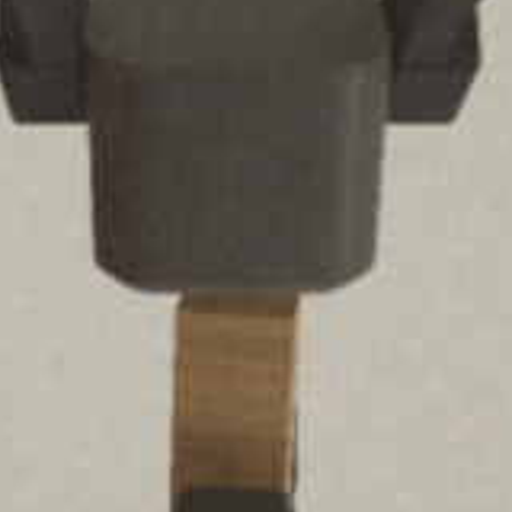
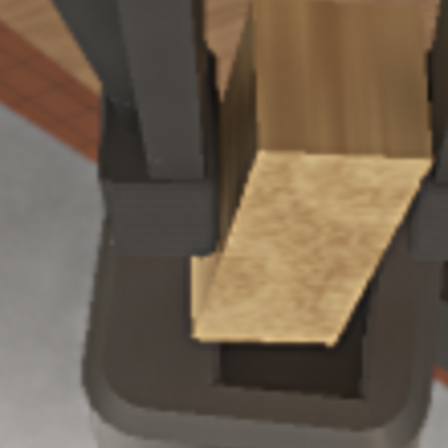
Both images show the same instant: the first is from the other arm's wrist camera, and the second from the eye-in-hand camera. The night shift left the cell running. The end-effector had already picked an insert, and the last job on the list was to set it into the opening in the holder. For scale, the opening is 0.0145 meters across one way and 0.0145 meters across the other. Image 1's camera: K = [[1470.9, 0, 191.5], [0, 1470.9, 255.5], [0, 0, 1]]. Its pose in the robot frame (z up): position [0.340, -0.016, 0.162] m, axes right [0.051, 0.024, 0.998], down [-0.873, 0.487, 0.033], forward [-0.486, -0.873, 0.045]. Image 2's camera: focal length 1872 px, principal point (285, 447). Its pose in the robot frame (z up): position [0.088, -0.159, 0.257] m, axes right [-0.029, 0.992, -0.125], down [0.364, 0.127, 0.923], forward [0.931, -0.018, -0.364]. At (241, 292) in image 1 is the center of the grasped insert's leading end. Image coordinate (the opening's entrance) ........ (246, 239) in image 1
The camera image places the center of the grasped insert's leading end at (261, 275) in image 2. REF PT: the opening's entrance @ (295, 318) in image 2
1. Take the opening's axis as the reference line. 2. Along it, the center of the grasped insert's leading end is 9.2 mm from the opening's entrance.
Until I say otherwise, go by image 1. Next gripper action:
Swing the insert's tail end 9 degrees away from the camera, pivoting on its tip. Roll it 8 degrees clockwise, as seen from its tail end. Shift the insert 0.5 mm right and 3.6 mm towards the camera. Then push it straight in.
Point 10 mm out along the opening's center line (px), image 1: (245, 315)
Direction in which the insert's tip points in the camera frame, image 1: [0.03, -0.94, -0.35]
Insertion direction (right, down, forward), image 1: [0.00, -0.87, -0.49]
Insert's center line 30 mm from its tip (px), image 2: (322, 125)
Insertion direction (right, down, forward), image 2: [-0.02, 0.32, 0.95]
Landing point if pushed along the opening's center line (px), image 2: (260, 311)
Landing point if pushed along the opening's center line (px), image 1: (242, 224)
